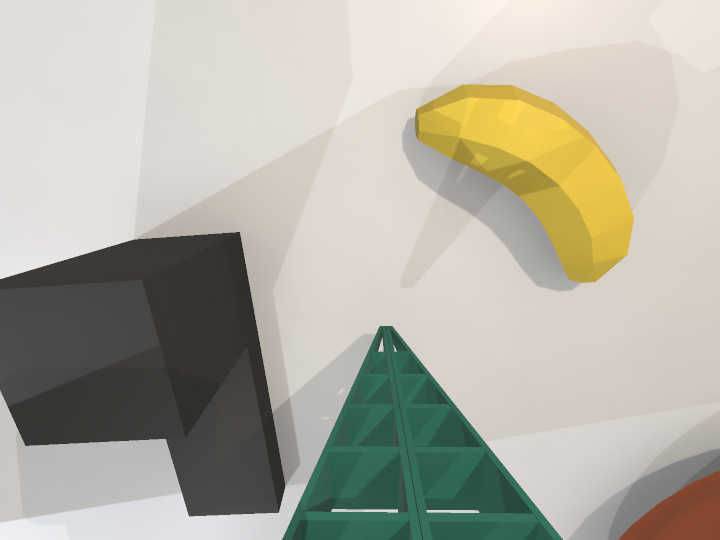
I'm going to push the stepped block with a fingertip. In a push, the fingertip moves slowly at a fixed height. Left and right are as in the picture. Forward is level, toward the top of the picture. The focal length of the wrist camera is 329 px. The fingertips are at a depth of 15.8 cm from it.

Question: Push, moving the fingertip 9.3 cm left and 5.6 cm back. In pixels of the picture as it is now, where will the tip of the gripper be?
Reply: [209, 424]

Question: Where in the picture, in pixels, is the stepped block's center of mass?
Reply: [180, 360]

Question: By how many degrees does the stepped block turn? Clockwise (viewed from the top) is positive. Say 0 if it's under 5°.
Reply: 24

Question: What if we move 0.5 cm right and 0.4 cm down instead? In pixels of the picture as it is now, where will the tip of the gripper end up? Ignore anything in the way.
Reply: [395, 327]

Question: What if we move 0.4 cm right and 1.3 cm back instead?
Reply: [393, 354]

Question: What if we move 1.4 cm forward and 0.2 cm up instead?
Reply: [386, 303]

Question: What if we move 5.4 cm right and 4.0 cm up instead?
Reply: [543, 382]

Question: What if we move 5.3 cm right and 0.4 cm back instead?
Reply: [495, 339]
